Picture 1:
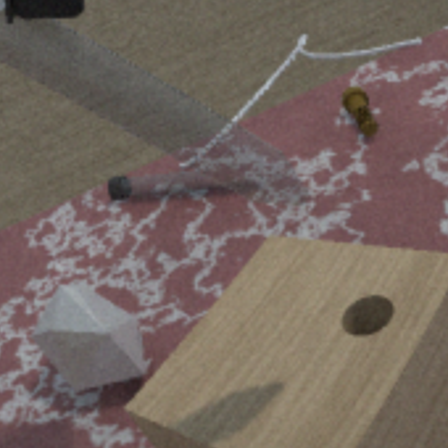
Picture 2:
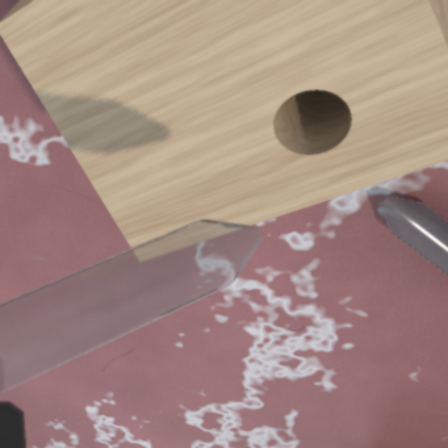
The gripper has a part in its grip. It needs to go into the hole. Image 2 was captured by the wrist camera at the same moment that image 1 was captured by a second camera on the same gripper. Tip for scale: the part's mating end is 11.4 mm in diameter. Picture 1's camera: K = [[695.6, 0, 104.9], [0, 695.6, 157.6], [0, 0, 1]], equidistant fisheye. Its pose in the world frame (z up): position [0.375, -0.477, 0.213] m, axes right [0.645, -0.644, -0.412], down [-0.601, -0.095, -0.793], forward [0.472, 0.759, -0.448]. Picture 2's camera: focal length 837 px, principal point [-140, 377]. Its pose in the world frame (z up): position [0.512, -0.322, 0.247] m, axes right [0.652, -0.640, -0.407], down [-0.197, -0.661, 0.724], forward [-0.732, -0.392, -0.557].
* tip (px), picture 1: [305, 199]
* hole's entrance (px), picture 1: [367, 315]
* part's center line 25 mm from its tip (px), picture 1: [203, 139]
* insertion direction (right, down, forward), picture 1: [0.48, 0.80, 0.36]
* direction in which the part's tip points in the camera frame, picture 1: [0.86, 0.47, 0.20]
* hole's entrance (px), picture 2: [311, 123]
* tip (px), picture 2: [254, 234]
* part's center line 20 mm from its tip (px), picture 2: [164, 274]
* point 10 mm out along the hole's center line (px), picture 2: [303, 149]
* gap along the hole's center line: 37.1 mm
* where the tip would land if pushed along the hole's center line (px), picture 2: [293, 126]
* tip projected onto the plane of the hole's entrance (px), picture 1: [358, 324]
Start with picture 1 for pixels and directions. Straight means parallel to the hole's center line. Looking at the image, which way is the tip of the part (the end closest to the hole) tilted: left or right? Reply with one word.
right
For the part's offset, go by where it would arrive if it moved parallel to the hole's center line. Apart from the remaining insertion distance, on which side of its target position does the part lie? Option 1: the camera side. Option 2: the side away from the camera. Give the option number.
1
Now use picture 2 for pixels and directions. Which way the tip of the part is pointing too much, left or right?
It points too much to the right.
